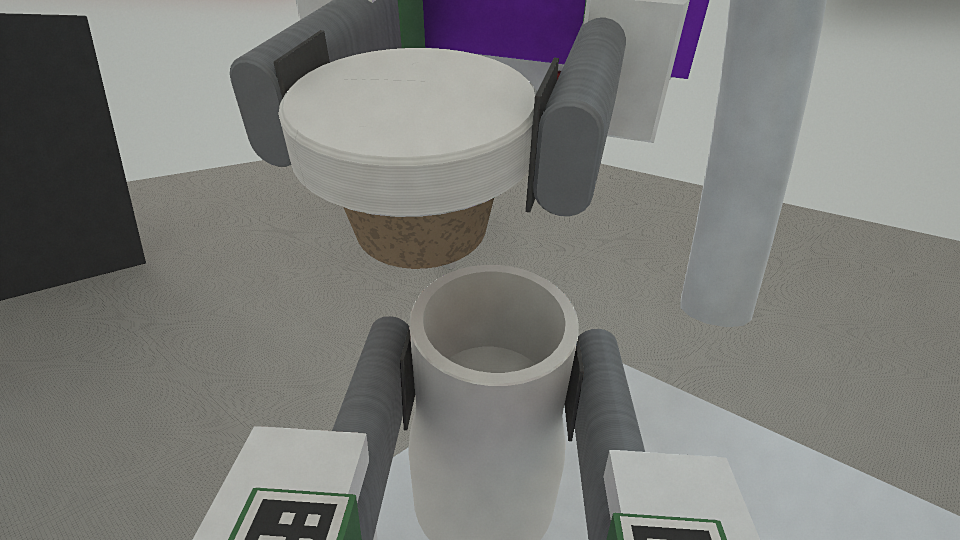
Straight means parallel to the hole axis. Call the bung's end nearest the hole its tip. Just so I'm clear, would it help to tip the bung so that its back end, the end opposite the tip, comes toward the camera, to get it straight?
No
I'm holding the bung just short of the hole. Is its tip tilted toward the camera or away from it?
Away from the camera.
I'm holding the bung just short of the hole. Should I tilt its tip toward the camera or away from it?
Toward the camera.
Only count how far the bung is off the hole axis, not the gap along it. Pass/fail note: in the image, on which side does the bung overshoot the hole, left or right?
Left
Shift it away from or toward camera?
Toward
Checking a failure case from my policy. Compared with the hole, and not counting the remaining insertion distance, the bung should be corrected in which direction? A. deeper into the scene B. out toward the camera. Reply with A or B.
B
